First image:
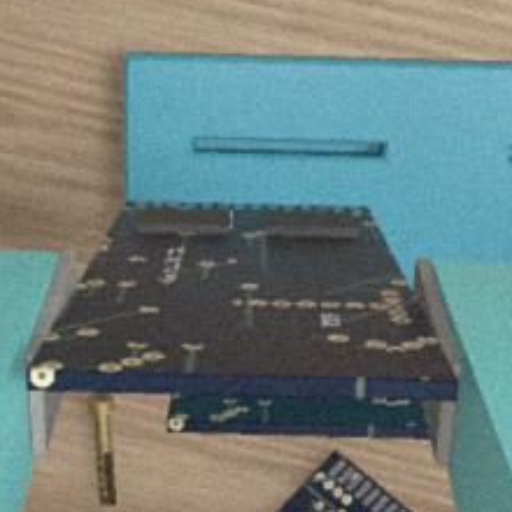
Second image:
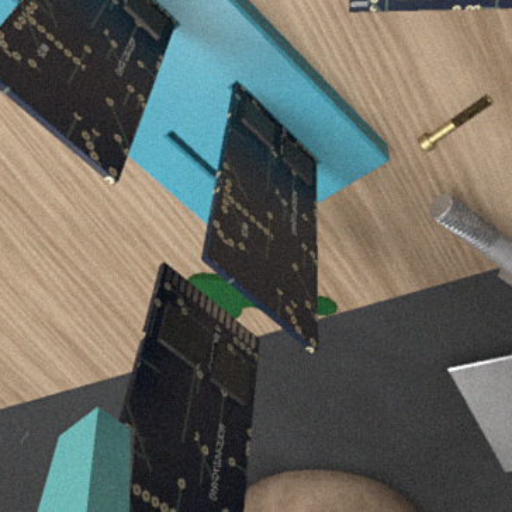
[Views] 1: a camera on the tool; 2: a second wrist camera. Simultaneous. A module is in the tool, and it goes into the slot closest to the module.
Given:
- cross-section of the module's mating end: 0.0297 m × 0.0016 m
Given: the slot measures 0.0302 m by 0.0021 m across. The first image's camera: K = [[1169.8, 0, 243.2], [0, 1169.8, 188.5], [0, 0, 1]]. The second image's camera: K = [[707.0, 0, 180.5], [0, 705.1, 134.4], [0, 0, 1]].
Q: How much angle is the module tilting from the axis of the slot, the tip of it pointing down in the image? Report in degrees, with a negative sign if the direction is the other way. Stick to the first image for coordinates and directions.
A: +1
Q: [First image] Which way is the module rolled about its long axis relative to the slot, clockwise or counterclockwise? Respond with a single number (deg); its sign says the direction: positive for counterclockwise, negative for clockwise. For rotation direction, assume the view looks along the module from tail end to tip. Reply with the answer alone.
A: 0
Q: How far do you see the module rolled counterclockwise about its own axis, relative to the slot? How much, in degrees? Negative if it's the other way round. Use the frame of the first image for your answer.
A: 0
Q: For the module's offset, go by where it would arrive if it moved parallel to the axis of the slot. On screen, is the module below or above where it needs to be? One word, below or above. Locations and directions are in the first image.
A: below
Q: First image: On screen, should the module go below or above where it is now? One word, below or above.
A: above
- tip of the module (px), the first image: (247, 209)
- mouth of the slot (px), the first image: (288, 149)
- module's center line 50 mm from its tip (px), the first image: (243, 323)
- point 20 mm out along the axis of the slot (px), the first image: (292, 171)
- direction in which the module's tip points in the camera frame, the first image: [0.01, -0.17, 0.99]
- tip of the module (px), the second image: (211, 302)
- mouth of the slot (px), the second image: (209, 171)
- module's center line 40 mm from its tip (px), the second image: (181, 480)
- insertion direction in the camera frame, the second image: [0.15, -0.56, 0.81]
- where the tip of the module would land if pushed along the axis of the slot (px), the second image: (229, 183)
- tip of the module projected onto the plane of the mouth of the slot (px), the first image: (248, 155)
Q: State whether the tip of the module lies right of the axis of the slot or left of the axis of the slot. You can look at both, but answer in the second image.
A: right
